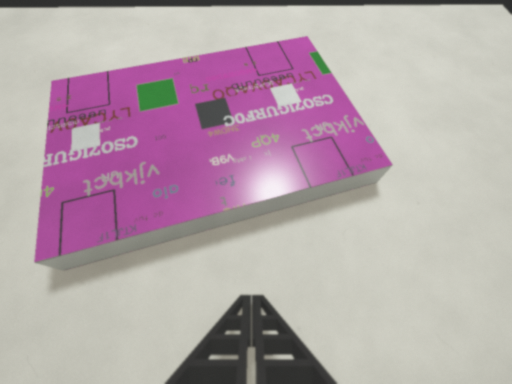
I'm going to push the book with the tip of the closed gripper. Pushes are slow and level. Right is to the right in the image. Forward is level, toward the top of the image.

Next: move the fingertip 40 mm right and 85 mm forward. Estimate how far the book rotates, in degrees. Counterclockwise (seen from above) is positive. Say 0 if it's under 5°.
14

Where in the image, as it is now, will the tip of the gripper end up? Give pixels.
(311, 163)

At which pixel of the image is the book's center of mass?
(209, 130)

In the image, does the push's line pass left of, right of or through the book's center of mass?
Right of it

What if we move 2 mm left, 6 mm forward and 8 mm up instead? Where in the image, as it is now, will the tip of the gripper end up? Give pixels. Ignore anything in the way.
(248, 283)

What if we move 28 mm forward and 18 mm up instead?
(252, 236)

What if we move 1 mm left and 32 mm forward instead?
(251, 239)
